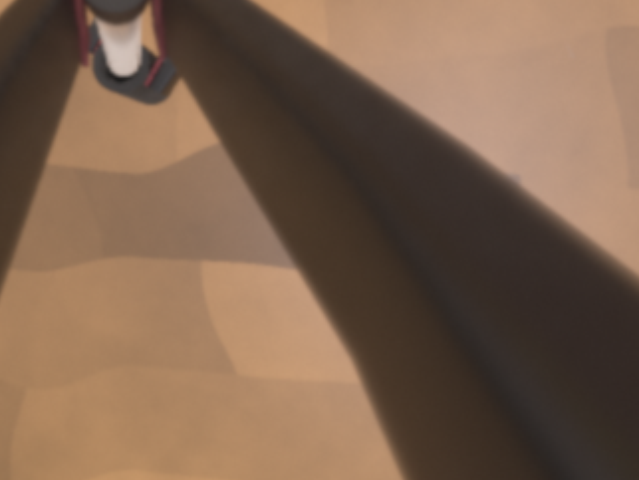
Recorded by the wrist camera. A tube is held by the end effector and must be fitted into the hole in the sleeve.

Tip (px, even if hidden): (124, 59)
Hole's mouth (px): (120, 63)
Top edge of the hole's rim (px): (120, 45)
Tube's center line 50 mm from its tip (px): (121, 31)
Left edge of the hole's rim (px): (102, 63)
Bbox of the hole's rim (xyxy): [102, 45, 138, 81]

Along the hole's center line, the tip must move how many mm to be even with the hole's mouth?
Can't tell exactly from nearly end-on: roughly 0 to 22 mm. A look from the side would help.
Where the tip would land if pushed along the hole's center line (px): (127, 61)
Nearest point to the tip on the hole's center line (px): (116, 61)

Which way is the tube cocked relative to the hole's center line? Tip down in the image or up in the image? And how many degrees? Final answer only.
0°

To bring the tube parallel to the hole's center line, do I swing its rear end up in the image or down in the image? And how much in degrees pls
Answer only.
0°

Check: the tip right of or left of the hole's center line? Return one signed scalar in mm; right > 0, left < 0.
2.1

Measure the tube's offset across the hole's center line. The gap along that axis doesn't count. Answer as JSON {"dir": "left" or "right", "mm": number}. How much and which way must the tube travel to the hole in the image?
{"dir": "left", "mm": 2.1}

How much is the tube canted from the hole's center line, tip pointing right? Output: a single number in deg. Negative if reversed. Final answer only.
-10
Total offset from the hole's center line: 2.1 mm
